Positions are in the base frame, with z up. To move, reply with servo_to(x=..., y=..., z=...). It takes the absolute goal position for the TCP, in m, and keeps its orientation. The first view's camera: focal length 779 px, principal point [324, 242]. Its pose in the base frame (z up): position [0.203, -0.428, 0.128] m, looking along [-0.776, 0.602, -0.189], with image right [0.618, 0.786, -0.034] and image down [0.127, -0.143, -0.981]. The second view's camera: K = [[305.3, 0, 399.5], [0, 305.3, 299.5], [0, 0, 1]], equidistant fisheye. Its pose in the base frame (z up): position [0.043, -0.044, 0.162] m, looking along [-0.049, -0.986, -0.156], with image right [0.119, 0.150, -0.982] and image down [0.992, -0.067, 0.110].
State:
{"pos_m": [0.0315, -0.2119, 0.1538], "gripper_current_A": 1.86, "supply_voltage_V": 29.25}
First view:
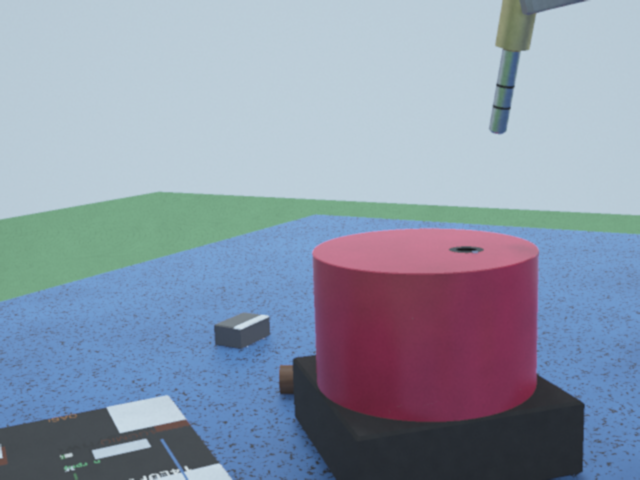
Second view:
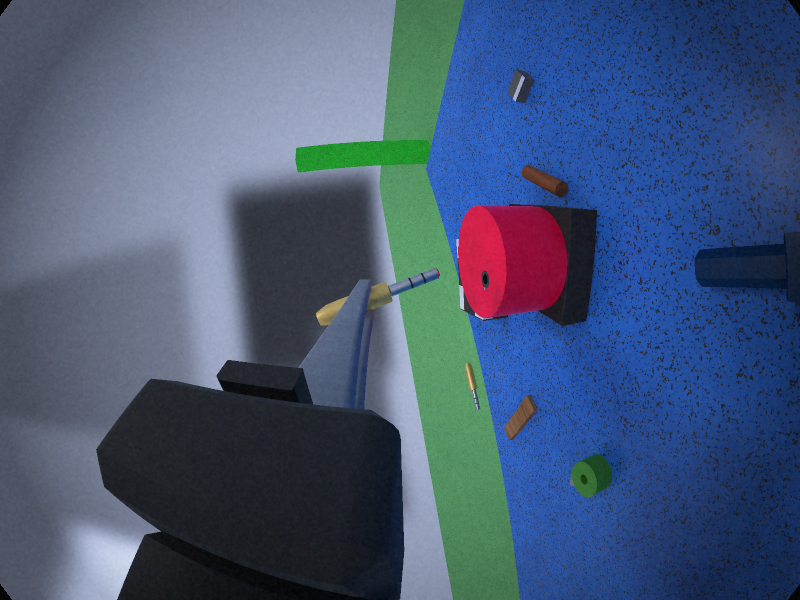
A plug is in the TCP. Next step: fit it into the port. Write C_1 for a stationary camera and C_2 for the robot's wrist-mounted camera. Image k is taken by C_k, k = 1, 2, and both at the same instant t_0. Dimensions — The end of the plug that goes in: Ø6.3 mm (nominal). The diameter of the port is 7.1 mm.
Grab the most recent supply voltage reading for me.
29.25 V

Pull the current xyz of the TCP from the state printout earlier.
[0.0315, -0.2119, 0.1538]
